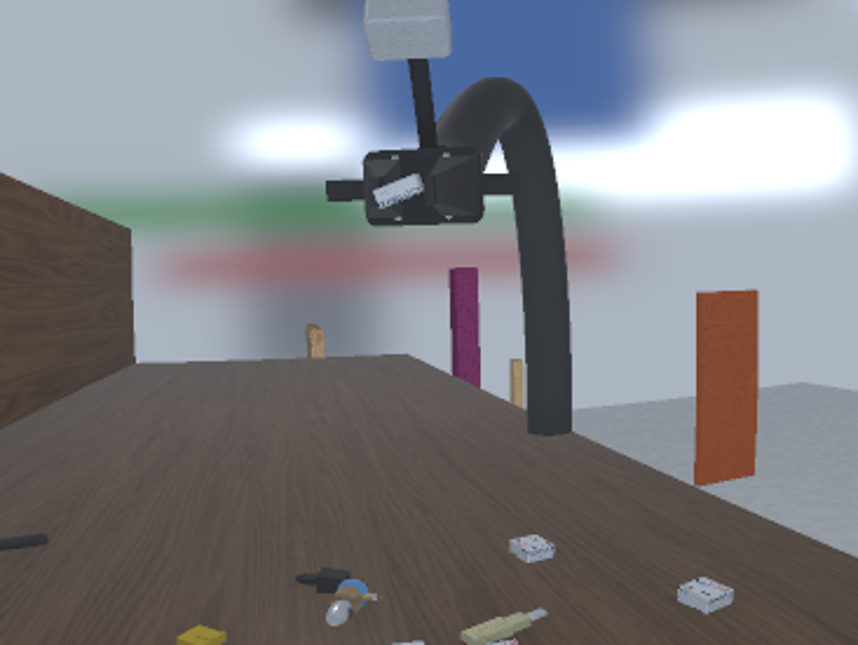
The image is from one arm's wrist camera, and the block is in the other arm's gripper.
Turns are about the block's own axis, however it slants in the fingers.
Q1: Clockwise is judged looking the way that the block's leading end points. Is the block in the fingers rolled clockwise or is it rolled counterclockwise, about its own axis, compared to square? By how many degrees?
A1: Clockwise, 19°
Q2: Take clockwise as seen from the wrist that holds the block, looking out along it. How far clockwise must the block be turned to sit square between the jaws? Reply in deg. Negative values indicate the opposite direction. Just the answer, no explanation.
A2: -19
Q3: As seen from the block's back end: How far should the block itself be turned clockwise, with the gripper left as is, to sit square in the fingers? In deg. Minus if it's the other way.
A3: -19
